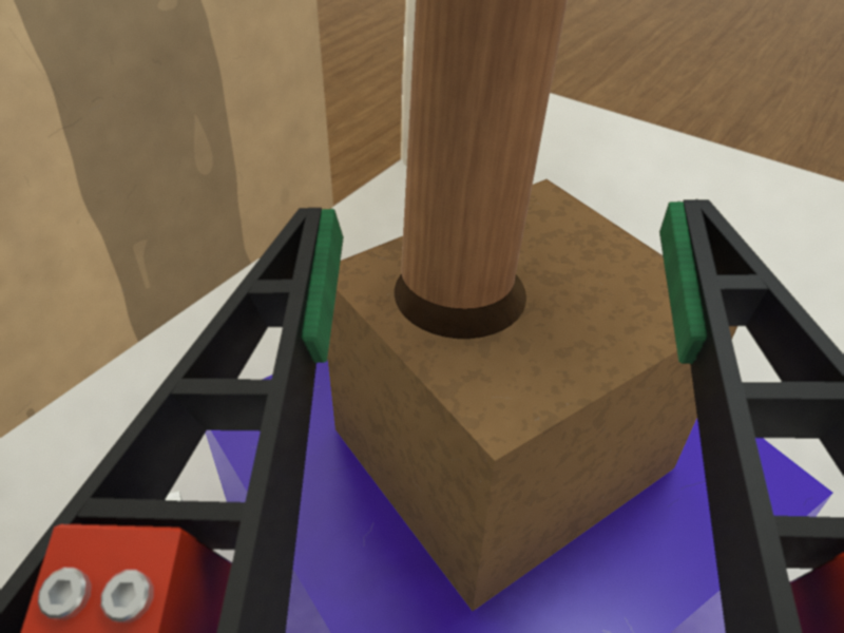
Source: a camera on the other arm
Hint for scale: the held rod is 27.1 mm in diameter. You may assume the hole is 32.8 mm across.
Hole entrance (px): x=460, y=292
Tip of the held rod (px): x=457, y=271
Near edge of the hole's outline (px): x=457, y=338
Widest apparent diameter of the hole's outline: 132 px
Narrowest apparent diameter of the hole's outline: 86 px
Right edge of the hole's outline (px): x=526, y=297
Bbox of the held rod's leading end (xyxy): [401, 238, 514, 308]
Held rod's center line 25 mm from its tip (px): x=469, y=178
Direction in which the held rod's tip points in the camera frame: [-0.06, 0.75, 0.66]
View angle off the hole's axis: 49 deg
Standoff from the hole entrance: 8.4 mm
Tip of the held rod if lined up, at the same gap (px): x=462, y=266
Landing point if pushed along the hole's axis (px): x=456, y=297

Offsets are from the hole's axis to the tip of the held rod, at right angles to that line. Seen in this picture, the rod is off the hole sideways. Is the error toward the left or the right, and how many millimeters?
Toward the left, 0.9 mm

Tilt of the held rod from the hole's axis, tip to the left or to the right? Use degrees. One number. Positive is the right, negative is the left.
-2

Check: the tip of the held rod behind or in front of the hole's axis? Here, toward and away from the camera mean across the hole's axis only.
In front

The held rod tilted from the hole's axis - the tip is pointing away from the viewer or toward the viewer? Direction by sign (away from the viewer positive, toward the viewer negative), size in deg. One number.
-2

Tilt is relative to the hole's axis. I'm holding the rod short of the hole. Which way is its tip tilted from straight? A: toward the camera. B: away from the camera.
A
